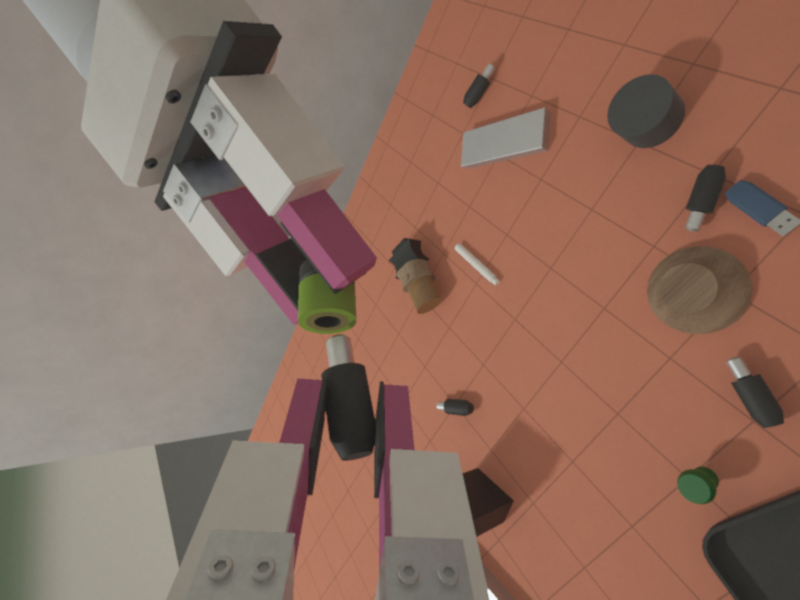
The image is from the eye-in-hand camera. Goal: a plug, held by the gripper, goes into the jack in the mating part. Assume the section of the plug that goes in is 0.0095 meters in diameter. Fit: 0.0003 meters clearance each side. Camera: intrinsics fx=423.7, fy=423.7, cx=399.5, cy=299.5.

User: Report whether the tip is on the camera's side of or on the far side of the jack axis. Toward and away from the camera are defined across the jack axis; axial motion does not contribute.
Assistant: Far side
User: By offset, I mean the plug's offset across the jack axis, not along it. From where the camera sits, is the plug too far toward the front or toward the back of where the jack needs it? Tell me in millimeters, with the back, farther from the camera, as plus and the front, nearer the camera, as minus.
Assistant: +6 mm
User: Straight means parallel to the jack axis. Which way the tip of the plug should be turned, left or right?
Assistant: It should be turned to the right.
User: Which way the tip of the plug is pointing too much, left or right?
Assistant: It points too much to the left.
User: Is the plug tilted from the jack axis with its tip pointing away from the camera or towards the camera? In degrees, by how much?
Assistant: Away, 2 degrees
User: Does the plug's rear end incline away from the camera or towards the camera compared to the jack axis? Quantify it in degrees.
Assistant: Towards, 2 degrees
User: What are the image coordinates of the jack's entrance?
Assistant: x=327, y=321
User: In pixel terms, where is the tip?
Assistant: x=338, y=338
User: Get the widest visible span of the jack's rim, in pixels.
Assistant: 27 px
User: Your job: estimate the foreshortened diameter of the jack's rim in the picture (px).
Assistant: 12 px
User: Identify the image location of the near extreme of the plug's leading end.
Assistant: x=338, y=334
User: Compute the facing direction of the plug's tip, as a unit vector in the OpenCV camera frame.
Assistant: [-0.21, -0.85, 0.49]
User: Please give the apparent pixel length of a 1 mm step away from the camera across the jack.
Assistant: 1.2
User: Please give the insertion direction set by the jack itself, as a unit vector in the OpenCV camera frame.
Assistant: [-0.08, -0.87, 0.48]
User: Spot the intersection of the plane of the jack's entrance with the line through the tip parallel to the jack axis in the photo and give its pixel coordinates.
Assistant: x=337, y=328
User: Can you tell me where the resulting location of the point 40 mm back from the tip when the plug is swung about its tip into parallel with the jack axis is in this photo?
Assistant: x=339, y=446
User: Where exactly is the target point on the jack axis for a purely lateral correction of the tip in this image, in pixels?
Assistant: x=327, y=331
